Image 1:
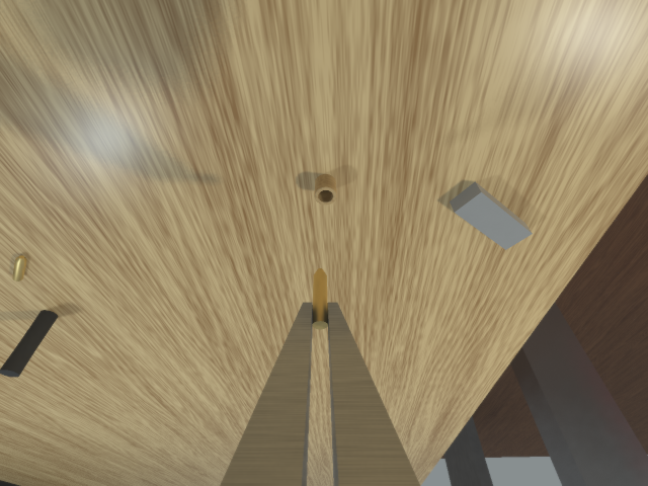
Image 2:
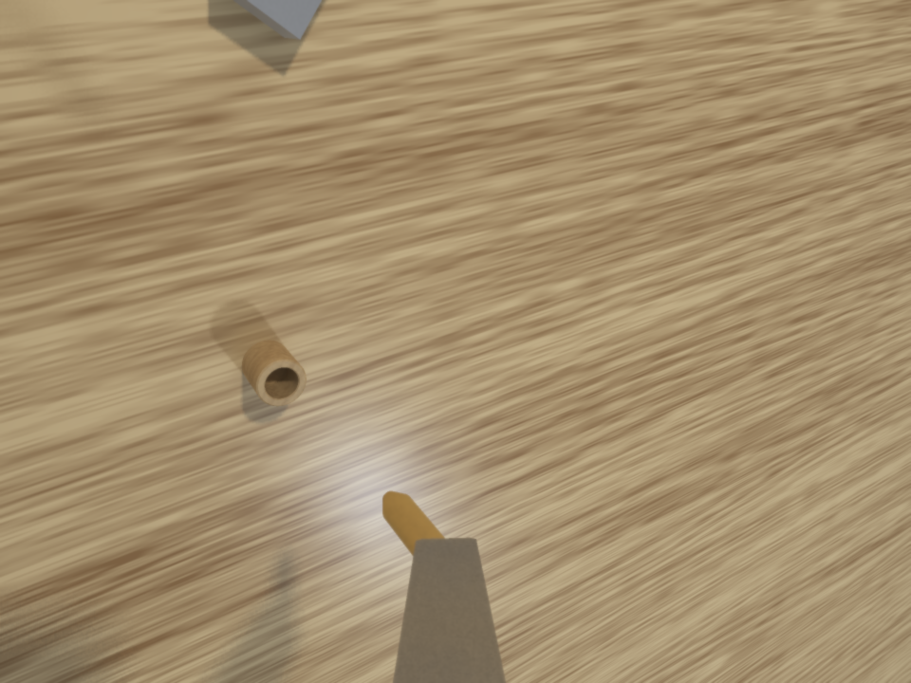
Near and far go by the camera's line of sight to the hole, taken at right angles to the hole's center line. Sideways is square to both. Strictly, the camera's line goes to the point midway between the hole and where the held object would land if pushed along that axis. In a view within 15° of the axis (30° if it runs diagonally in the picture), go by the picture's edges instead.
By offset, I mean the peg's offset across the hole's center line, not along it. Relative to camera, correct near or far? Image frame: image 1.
Near
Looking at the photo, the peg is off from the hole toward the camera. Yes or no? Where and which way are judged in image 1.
No
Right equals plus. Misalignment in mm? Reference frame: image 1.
-3.4 mm
